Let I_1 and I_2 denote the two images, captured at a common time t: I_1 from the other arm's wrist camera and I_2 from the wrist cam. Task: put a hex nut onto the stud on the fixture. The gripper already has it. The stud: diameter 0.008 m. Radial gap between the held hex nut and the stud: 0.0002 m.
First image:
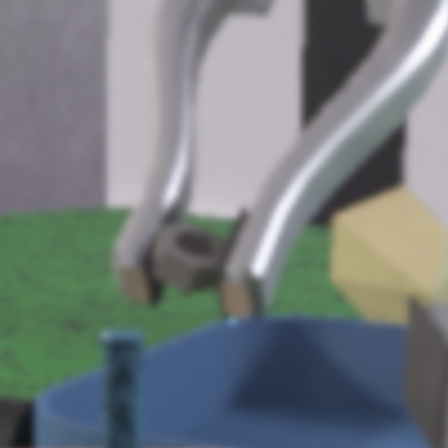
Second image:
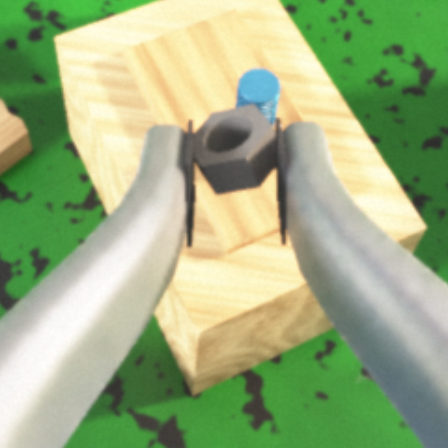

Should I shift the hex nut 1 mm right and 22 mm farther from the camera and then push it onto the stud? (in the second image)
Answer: No. Tilt the hex nut's rear end 26 degrees right and 17 degrees closer to the camera, pivoting on its bottom. Then make that move, and guide it straight on.
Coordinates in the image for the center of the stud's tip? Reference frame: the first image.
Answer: (123, 333)
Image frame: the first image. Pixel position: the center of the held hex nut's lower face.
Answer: (184, 272)
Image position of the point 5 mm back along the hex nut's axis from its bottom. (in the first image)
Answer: (192, 251)
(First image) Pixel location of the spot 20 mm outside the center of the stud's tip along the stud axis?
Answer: (123, 221)
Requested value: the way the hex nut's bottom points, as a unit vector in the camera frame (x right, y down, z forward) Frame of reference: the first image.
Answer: [-0.24, 0.78, 0.57]
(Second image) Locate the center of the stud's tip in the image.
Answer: (259, 84)
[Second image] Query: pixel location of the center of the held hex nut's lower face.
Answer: (242, 164)
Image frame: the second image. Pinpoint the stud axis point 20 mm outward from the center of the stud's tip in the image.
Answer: (269, 17)
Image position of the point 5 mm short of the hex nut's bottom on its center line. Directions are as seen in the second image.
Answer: (232, 142)
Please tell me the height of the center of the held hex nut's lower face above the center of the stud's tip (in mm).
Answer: 8 mm
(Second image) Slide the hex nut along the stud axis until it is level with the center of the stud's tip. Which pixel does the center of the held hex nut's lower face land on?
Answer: (239, 188)
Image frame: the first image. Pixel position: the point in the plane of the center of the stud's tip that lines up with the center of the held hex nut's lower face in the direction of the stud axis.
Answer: (184, 315)
